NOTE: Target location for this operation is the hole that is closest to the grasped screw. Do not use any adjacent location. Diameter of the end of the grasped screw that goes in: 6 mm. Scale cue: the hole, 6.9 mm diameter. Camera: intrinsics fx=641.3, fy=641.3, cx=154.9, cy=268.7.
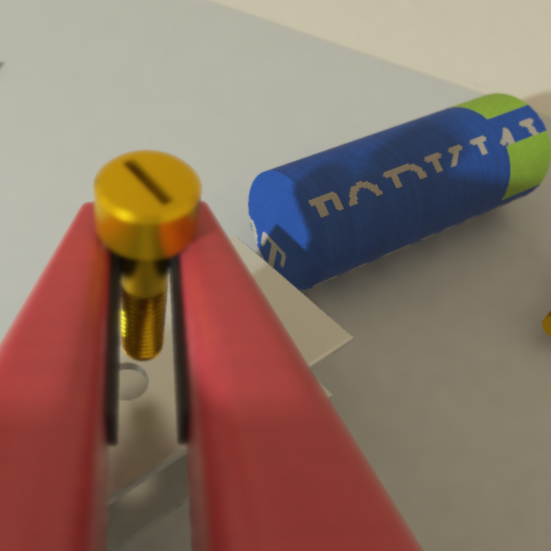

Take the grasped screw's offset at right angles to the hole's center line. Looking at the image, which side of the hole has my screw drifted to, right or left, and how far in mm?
Right, 2.6 mm
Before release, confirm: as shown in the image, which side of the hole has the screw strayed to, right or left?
Right
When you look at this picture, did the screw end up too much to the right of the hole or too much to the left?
right
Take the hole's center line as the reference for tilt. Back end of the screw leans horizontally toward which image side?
Right
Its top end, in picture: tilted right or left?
right
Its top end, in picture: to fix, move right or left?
left
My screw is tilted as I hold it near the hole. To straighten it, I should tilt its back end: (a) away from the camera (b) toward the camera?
a
